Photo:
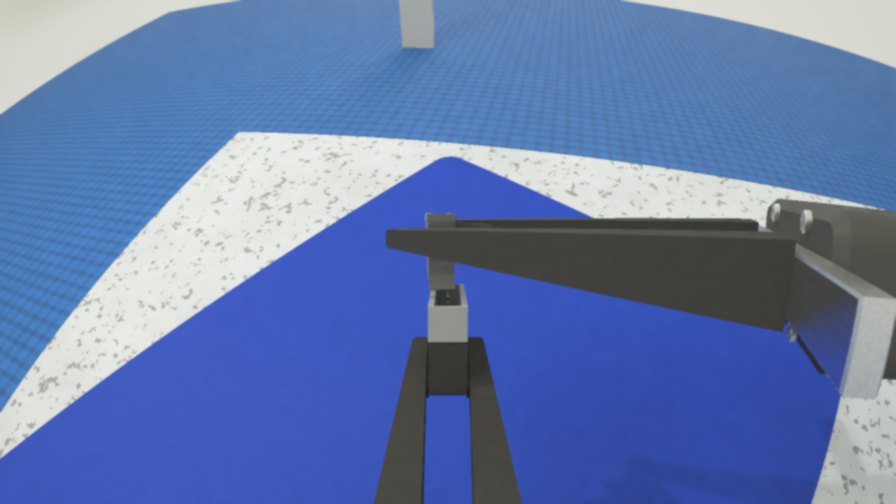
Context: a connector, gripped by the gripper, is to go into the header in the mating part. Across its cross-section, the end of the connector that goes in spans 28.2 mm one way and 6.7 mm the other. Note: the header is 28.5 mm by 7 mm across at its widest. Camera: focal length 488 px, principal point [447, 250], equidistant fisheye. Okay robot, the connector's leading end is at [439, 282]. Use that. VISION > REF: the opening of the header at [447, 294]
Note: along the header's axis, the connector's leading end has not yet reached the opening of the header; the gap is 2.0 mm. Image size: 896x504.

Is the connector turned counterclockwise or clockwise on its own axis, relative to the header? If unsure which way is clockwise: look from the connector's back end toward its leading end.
counterclockwise
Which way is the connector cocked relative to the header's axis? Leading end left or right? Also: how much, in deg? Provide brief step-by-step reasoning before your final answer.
Leading end at [439, 282]
20 mm back along its center line: [438, 213]
If it were straight, that would be at [439, 213]
The difference has a component of 1.6 px left
At about 3.48 px/mm, that's 1.6 / 3.48 = 0.5 mm
Its back end leans asin(0.5 / 20) = 1° that way, so its leading end points right
Final answer: 1° right
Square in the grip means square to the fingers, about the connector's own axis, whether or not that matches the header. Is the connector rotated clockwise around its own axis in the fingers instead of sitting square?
no
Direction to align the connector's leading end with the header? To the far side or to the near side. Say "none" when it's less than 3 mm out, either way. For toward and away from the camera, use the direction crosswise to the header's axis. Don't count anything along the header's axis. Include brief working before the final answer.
Leading end at [439, 282], header at [447, 294]
Gap along the axis ≈ 2.0 mm
Pushed straight in, it lands at [439, 289]
Its miss has a component of 4.8 px to the far side
Scale that way ≈ 0.7 px/mm
Offset = 4.8 / 0.7 = 6.9 mm
Final answer: near side
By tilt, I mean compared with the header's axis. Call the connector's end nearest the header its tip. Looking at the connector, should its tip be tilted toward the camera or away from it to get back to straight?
away
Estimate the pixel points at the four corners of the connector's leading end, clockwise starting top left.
[427, 276], [448, 276], [454, 289], [429, 290]
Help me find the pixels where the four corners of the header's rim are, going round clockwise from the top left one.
[436, 284], [459, 284], [461, 305], [433, 305]
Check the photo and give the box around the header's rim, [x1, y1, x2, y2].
[433, 284, 461, 305]
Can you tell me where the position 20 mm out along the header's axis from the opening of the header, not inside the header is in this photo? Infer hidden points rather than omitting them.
[447, 222]
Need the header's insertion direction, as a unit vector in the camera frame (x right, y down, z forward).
[0.00, 0.99, 0.12]
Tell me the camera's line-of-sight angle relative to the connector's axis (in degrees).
82
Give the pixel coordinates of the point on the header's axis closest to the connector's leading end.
[447, 287]
